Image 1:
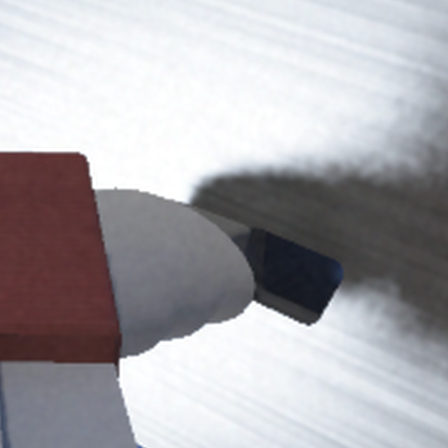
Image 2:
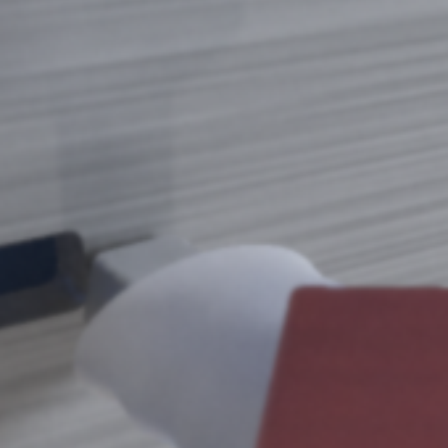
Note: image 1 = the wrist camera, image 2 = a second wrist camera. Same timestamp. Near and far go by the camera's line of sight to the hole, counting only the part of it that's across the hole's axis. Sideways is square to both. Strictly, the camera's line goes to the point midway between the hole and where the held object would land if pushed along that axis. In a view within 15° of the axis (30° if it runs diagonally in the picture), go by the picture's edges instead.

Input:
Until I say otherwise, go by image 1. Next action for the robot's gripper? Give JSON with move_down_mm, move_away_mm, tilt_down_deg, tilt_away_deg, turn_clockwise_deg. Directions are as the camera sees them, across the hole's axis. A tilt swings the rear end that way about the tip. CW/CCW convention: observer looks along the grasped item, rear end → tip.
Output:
{"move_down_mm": 5.5, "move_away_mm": -6.8, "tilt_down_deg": -3, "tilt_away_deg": -2, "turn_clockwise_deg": 3}
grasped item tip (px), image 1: (205,239)
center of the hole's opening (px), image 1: (285,277)
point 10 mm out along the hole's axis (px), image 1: (229,293)
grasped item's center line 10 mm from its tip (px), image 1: (145,257)
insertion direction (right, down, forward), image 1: [0.69, -0.19, 0.70]
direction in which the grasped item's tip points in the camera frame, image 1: [0.69, -0.23, 0.68]
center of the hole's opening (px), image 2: (27,281)
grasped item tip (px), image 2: (135,276)
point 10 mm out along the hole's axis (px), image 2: (103,344)
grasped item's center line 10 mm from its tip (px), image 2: (212,330)
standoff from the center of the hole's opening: 1.4 mm
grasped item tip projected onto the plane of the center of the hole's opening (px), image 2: (124,268)
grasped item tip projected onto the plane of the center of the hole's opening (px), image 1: (213,237)
